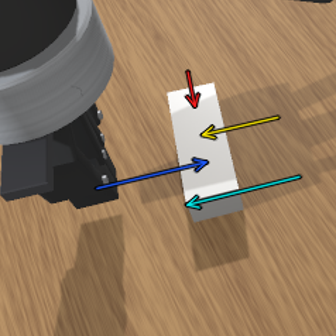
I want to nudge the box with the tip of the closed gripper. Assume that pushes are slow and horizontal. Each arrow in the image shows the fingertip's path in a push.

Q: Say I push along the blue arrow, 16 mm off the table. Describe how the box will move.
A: It slides, and turns counterclockwise by about 20° (seen from above).

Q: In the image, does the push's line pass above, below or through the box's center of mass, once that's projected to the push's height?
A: Below it

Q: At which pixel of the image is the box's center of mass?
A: (204, 149)

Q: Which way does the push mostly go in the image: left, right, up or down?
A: right

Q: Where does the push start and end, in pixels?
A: From (96, 188) to (206, 162)
